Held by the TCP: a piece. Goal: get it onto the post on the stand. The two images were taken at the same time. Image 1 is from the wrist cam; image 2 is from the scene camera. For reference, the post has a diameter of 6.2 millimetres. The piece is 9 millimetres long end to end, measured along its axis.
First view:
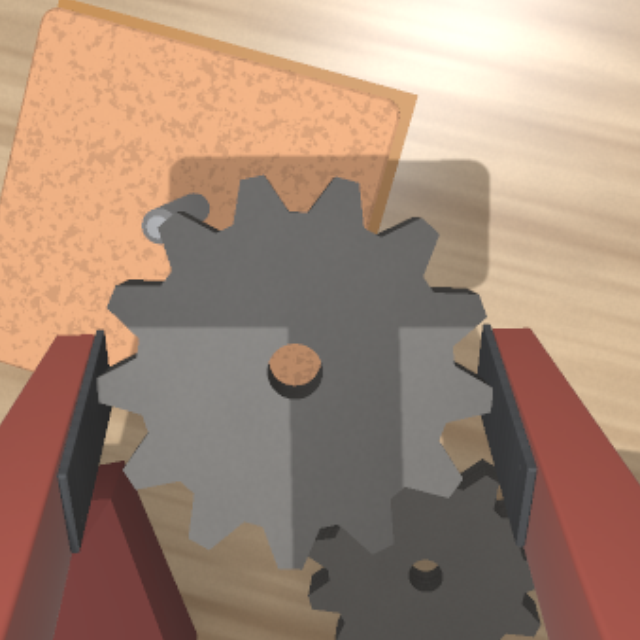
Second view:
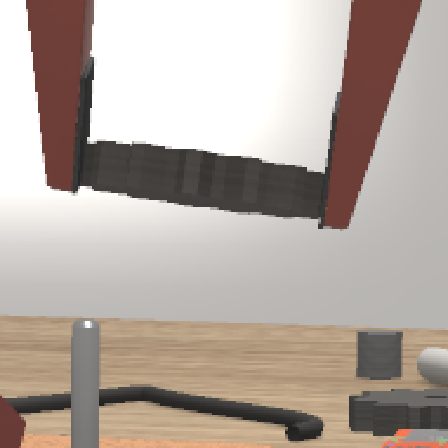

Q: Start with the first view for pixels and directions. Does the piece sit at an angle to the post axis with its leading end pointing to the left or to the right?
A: Left
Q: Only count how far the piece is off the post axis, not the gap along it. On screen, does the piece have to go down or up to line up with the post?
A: Up
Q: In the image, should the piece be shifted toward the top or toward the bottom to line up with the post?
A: Toward the top
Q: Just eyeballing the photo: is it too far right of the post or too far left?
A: It's too far right.
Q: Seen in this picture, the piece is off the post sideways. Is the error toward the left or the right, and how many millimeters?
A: Toward the right, 27 mm
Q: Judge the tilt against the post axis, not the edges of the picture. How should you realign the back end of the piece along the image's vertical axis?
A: Tilt it down
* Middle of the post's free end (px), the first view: (157, 227)
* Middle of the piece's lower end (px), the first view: (294, 359)
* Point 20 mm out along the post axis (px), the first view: (123, 244)
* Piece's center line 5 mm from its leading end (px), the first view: (295, 365)
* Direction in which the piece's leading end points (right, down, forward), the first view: [0.01, -0.01, 1.00]
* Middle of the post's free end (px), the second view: (85, 320)
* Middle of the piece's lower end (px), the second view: (202, 202)
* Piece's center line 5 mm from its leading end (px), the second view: (205, 179)
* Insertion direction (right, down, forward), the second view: [-0.02, 1.00, 0.06]
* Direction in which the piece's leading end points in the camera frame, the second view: [-0.12, 0.99, -0.06]
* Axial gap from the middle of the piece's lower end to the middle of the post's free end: 28 mm
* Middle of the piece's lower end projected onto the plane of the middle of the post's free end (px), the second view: (200, 327)
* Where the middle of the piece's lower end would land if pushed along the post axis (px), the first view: (313, 316)
